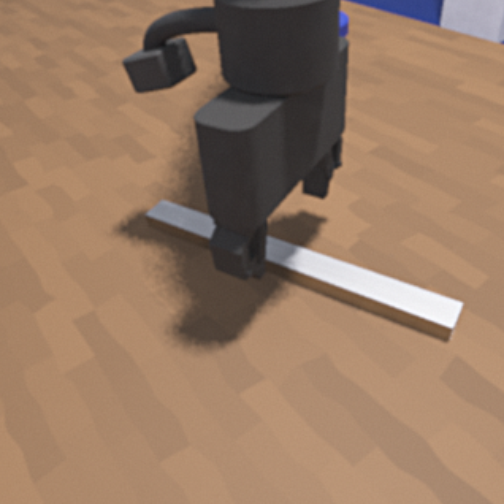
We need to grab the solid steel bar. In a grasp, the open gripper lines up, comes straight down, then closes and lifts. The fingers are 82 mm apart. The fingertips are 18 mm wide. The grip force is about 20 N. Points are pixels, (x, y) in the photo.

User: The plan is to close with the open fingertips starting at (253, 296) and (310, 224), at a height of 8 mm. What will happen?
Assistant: It's held firmly, and lifts cleanly.
